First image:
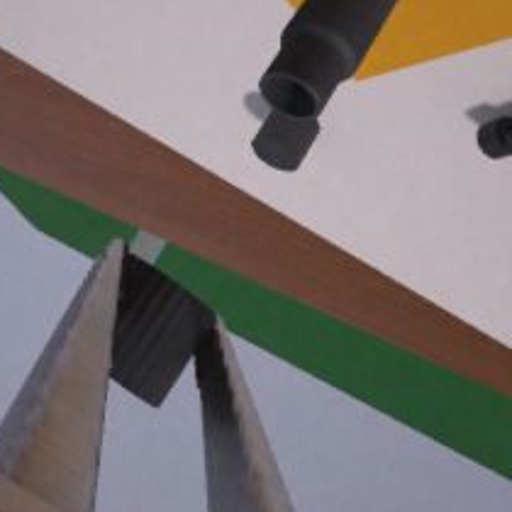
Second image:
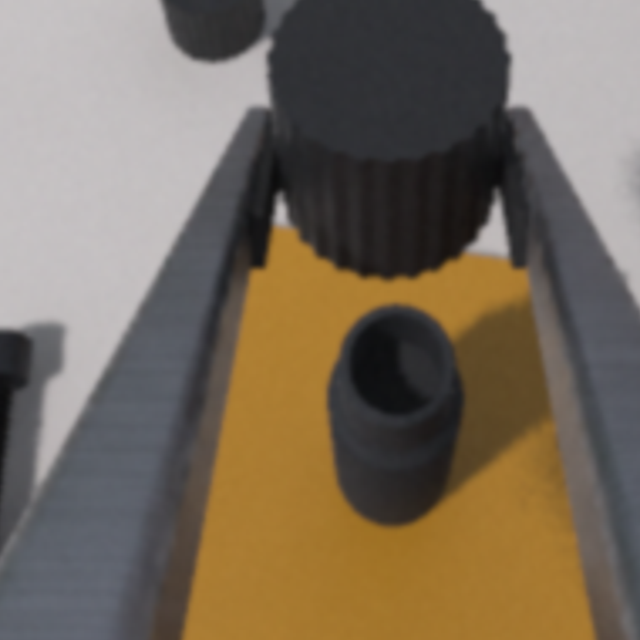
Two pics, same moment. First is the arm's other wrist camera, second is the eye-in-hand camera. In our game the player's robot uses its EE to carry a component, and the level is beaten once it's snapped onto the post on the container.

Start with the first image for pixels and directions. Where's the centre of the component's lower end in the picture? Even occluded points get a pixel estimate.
(171, 285)
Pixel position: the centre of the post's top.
(289, 97)
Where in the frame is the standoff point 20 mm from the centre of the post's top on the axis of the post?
(247, 162)
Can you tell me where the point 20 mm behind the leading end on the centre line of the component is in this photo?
(113, 370)
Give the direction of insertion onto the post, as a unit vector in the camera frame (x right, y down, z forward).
[0.54, -0.75, 0.38]
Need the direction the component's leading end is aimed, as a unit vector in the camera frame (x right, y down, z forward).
[0.58, -0.77, 0.25]
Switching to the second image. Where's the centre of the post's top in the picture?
(397, 363)
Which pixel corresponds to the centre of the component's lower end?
(388, 179)
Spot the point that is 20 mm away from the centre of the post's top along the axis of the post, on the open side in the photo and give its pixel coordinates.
(399, 313)
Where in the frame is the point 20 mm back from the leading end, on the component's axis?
(388, 58)
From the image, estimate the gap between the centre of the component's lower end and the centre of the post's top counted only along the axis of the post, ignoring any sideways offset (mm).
51.0 mm
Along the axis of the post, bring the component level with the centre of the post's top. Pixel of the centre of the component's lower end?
(385, 338)
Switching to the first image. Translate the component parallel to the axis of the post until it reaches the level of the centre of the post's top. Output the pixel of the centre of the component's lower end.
(286, 105)
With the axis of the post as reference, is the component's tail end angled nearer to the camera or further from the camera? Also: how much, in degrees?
further, 7°
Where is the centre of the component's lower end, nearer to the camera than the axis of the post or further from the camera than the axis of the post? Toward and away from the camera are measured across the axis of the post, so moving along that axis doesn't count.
further
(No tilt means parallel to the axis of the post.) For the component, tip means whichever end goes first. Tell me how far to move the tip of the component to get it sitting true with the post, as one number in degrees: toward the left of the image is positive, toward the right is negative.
2°
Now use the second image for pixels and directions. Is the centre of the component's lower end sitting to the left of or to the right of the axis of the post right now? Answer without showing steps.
left
